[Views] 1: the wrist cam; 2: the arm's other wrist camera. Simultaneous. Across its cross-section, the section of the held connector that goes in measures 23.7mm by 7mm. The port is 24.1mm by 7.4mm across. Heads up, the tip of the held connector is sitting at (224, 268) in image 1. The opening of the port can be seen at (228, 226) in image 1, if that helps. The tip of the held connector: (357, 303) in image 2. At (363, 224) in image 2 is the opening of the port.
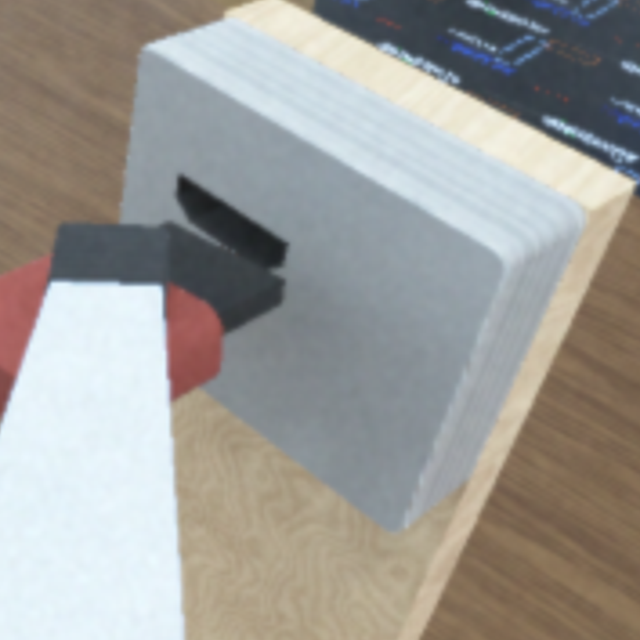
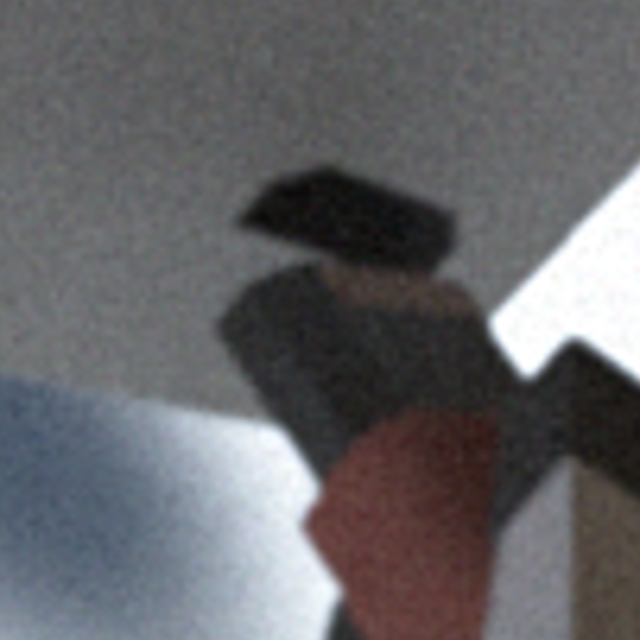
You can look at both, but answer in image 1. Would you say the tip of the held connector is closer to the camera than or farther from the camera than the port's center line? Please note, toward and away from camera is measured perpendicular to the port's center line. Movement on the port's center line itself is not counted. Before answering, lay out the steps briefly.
Image 1: tip at (224, 268), port at (228, 226)
Image 2: tip at (357, 303), port at (363, 224)
Let g be the gap along the axis, d the offset away from image 1's camera, and s the offset downward in image 1
s ≈ 5.6 mm
In image 1 it looks 3.0 mm out along the axis: 0.74 g + 0.67 d - 0.01 s = 3.0
In image 2 it looks -3.5 mm across the axis (right is positive): 0.93 d + 0.36 s = -3.5
Solving: g = 9.5 mm, d = -5.9 mm
Answer: closer
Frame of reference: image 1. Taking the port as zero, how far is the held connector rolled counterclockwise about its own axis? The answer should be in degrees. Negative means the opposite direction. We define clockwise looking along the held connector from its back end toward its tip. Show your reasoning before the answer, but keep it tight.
Across its tip, its midline runs from (223, 288) to (226, 248)
Matched to the port, that would run from (220, 287) to (228, 249)
So it's rolled about 8° counterclockwise
Answer: 8
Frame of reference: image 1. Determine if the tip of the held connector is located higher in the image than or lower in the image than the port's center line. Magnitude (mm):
5.6 mm lower
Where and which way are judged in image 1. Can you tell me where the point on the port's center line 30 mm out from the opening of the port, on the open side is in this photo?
(88, 291)
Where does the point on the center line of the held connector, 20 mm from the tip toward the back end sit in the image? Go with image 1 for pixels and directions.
(128, 316)
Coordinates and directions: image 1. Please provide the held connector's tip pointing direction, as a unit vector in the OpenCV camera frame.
[0.73, -0.42, 0.54]
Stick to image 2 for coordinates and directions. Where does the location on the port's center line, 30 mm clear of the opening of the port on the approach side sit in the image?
(573, 529)
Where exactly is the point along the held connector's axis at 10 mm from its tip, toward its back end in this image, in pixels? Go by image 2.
(428, 409)
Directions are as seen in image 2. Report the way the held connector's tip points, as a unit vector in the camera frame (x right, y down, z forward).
[-0.52, -0.80, 0.30]
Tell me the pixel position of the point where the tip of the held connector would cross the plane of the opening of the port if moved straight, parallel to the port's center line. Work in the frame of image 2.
(291, 206)
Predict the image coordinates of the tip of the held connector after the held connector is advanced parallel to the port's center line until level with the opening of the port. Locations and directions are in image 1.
(266, 248)
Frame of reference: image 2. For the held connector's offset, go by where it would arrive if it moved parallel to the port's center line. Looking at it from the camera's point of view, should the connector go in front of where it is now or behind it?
behind
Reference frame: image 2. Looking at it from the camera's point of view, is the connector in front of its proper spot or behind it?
front
